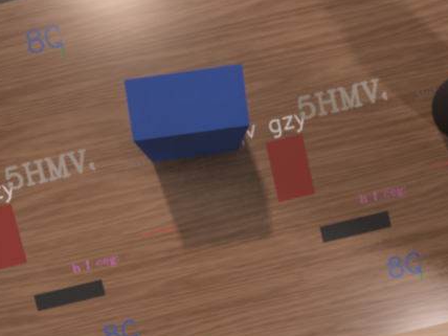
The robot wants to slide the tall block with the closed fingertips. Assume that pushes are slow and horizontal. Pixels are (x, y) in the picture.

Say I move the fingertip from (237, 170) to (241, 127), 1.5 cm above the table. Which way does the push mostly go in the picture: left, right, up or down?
up

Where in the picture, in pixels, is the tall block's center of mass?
(190, 120)

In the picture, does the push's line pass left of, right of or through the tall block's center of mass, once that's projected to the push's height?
Right of it

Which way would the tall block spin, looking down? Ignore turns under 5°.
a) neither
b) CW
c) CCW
c
